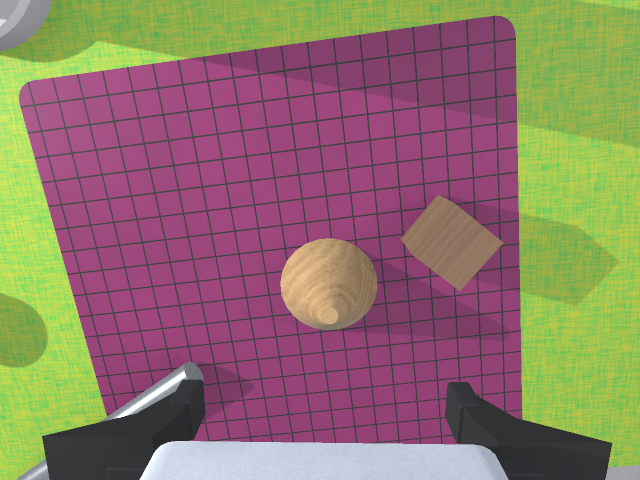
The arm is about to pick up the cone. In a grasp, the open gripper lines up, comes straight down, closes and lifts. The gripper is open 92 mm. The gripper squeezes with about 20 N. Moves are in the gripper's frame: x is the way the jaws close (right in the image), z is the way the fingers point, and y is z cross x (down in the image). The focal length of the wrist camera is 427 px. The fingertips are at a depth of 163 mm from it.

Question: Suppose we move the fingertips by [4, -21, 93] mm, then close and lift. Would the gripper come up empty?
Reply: Yes.

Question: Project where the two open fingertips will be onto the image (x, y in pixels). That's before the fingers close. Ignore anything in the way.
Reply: [252, 271] and [411, 272]

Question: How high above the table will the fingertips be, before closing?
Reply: 39 mm
